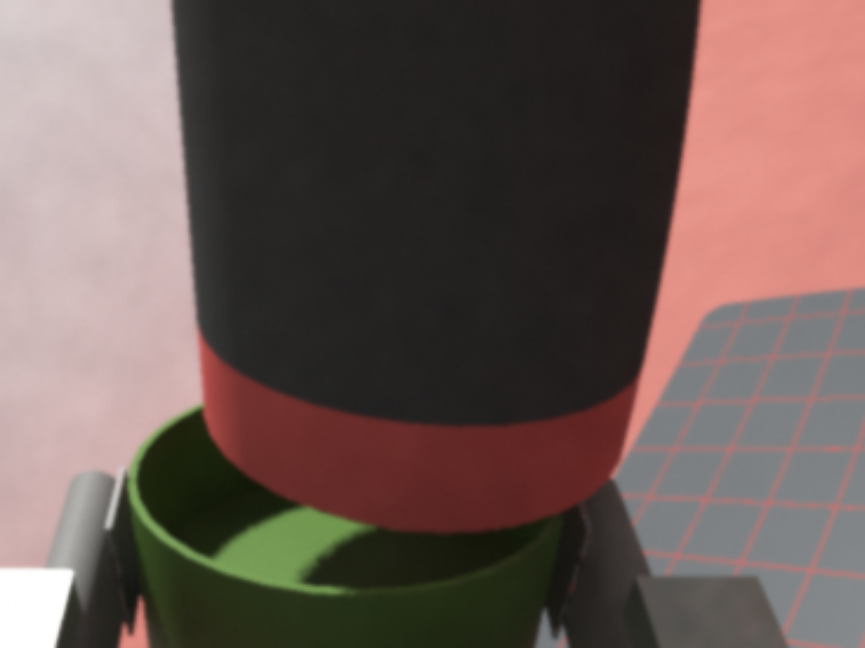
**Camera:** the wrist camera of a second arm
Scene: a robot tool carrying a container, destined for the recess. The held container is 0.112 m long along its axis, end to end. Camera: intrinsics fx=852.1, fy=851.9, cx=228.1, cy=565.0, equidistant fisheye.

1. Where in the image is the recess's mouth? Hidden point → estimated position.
(347, 463)
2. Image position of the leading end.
(415, 407)
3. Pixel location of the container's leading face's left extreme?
(221, 397)
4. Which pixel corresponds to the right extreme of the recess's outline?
(555, 477)
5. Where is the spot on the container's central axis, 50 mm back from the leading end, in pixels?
(434, 72)
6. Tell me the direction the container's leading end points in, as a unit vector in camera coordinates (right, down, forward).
[0.05, 0.75, 0.66]
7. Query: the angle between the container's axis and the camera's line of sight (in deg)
59.2°
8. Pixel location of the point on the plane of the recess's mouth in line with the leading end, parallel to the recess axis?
(412, 458)
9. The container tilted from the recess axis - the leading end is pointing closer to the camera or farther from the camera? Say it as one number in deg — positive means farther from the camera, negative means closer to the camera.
6.9
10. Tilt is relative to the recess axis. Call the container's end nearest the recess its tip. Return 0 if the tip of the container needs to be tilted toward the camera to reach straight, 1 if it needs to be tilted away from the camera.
0
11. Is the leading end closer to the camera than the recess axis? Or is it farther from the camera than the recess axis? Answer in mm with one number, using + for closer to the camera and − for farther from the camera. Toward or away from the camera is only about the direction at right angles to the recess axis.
-2.9
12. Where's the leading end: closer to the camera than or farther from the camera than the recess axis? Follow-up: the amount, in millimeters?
Farther, 2.9 mm
